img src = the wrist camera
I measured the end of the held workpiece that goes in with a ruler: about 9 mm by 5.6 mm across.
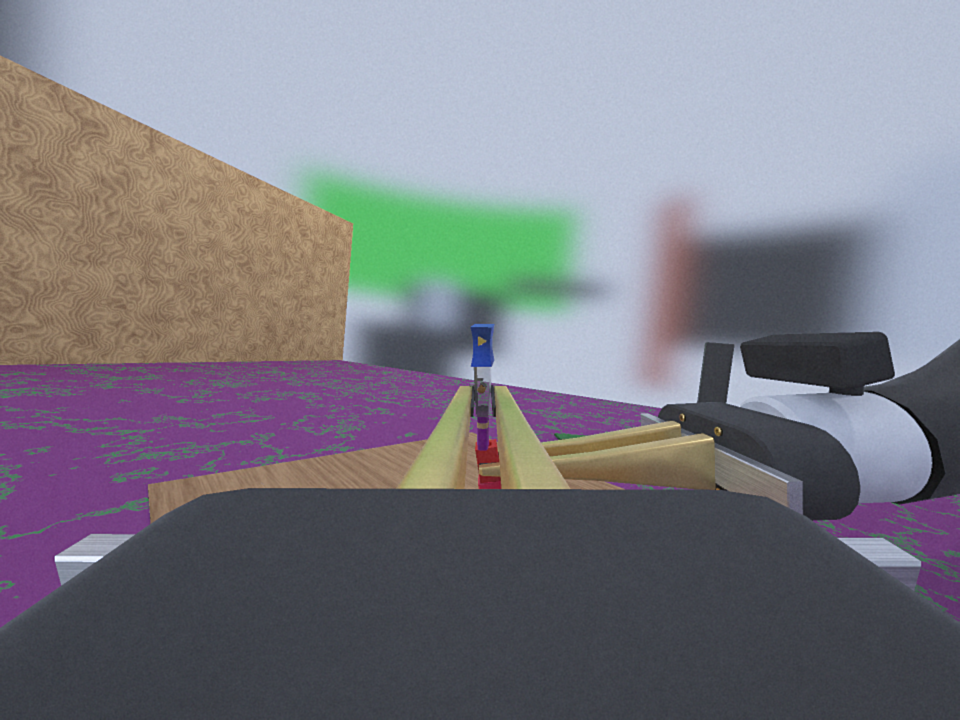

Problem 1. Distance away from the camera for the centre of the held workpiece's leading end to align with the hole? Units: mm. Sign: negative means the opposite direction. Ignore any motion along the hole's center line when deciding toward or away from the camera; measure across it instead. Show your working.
Tip at (483, 447), hole at (485, 444)
Gap along the axis ≈ 5.4 mm
Pushed straight in, it lands at (484, 457)
Its miss has a component of 12.3 px closer to the camera
Scale that way ≈ 0.55 px/mm
Offset = 12.3 / 0.55 = 22.4 mm
Answer: 22.4
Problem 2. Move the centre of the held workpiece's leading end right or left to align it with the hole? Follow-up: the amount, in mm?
1.8 mm right
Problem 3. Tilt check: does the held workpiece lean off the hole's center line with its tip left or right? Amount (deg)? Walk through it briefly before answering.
Tip at (483, 447)
50 mm back along its center line: (483, 353)
If it were straight, that would be at (468, 353)
The difference has a component of 14.6 px right
At about 1.97 px/mm, that's 14.6 / 1.97 = 7.4 mm
Its back end leans asin(7.4 / 50) = 9° that way, so its tip points left
Answer: 9° left
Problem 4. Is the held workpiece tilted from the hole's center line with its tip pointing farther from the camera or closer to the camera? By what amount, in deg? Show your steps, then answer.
If it were straight, the held workpiece would be seen about 73° from end-on
It's seen about 65° from end-on
Its back end leans 73 - 65 = 8° closer to the camera, so its tip points farther from the camera
Answer: 8° farther
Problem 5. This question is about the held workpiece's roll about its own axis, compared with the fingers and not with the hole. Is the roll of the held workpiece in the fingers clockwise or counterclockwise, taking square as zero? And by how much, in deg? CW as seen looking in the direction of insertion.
Hard to tell from this view: probably between 15° clockwise and 12° counterclockwise. A closer look or another angle would help.
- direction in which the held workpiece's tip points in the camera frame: [0.00, 0.98, 0.19]
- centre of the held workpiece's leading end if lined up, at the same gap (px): (484, 435)
